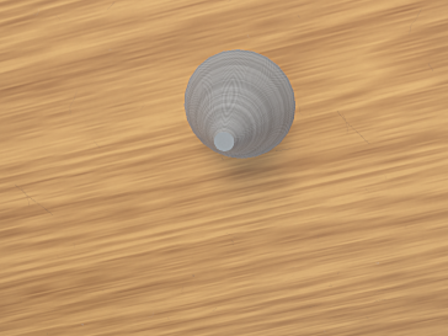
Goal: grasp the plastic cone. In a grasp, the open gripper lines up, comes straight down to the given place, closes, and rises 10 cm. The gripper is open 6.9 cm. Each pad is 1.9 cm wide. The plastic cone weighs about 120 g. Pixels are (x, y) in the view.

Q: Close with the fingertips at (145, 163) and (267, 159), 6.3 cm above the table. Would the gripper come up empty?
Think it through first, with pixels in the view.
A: Way in: clear.
The fingers overlap it by 1.2 cm from their tips.
They only catch its edge, so the first finger pushes it aside.
Answer: Yes.
